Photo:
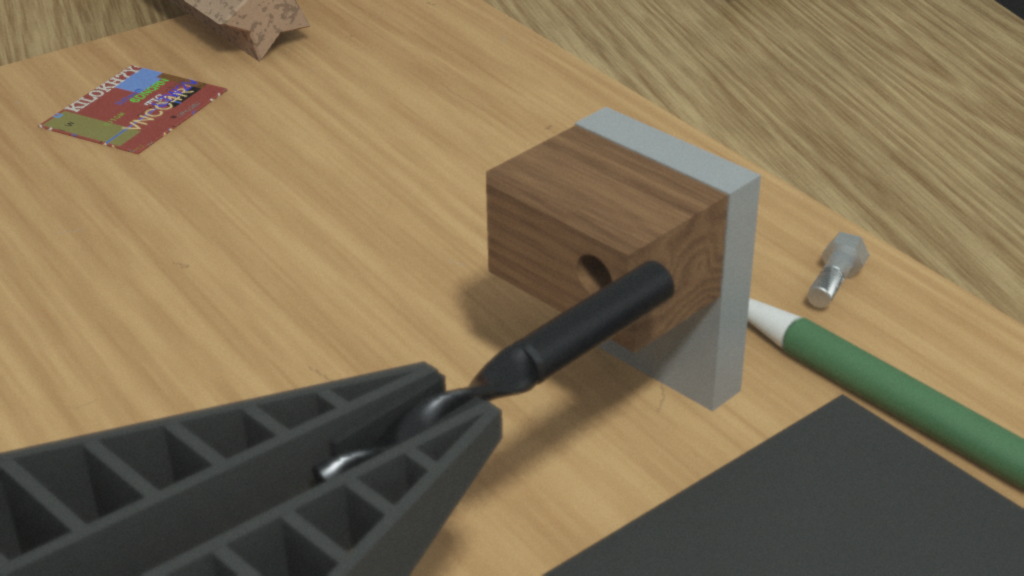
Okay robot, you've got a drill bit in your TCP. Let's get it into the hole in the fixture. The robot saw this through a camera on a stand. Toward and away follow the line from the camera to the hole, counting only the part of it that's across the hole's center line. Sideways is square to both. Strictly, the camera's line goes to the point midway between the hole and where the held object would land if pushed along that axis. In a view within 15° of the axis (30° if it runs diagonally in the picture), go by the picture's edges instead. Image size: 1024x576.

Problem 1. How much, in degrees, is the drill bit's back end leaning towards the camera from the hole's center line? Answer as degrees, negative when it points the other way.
0.0

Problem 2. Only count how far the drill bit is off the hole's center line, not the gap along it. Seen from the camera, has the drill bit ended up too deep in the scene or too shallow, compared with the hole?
Too shallow

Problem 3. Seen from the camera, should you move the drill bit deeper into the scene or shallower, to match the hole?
Deeper

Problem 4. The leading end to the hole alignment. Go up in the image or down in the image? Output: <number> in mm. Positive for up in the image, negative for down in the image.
7.0

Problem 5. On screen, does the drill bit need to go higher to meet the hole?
Yes

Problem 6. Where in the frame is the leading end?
(659,279)

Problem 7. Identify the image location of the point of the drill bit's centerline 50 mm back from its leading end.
(466,401)

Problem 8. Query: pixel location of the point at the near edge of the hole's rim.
(607,268)

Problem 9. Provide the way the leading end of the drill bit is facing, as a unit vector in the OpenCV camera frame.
[0.70, -0.42, 0.58]

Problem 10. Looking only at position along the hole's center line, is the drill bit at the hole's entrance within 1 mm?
yes

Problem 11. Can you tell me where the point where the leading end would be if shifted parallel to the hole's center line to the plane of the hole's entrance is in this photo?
(660,278)
